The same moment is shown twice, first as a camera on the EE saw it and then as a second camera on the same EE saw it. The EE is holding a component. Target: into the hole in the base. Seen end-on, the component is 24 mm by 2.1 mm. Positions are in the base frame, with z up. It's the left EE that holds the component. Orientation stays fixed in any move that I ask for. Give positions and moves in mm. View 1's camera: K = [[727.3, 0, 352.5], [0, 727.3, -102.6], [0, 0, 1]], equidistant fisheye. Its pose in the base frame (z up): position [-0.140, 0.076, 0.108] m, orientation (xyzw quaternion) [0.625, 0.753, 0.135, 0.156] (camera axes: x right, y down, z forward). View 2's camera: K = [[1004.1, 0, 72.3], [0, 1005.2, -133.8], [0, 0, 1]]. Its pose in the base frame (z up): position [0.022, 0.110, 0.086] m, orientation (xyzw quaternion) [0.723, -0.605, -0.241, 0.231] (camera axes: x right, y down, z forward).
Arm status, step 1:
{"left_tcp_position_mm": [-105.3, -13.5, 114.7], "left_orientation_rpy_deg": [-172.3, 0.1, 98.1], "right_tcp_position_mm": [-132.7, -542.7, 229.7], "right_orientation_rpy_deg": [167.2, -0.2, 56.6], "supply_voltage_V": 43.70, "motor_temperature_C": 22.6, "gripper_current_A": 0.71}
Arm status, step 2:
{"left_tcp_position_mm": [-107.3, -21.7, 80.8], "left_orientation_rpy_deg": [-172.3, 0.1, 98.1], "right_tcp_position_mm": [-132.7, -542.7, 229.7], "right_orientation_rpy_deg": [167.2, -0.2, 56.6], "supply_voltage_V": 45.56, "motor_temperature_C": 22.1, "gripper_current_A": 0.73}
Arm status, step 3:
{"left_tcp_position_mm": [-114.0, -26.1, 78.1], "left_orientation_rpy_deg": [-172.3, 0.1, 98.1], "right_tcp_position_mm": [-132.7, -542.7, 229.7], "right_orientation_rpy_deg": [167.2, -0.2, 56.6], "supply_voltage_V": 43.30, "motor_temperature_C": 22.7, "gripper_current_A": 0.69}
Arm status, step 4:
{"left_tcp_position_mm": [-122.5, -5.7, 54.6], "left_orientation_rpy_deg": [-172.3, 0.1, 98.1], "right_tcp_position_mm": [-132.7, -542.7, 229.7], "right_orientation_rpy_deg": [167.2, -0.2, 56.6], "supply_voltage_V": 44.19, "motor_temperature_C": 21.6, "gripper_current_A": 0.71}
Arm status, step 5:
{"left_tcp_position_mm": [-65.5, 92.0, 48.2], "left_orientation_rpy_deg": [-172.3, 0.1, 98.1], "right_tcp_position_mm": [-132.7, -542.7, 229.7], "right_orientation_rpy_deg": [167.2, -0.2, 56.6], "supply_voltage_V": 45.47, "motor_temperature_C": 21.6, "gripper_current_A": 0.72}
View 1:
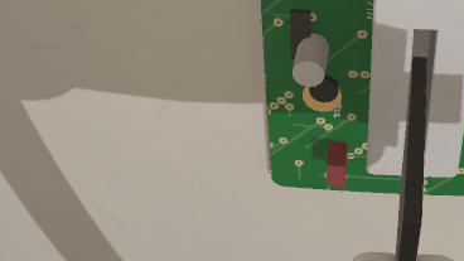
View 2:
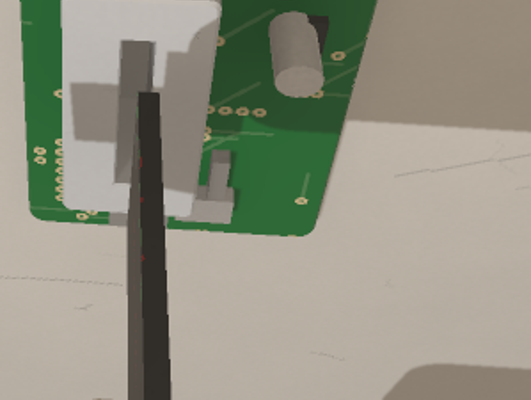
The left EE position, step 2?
[-107.3, -21.7, 80.8]

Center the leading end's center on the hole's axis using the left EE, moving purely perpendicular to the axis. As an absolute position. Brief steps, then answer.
Now at [-65.5, 92.0, 48.2]
Move by [-0.3, 0.9, 0.0]
x: -65.5 - 0.3 = -65.8
y: 92.0 + 0.9 = 92.9
z: 48.2 + 0.0 = 48.2
Final answer: [-65.8, 92.9, 48.2]

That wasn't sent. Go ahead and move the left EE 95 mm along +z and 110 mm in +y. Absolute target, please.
[-65.5, 202.0, 143.2]
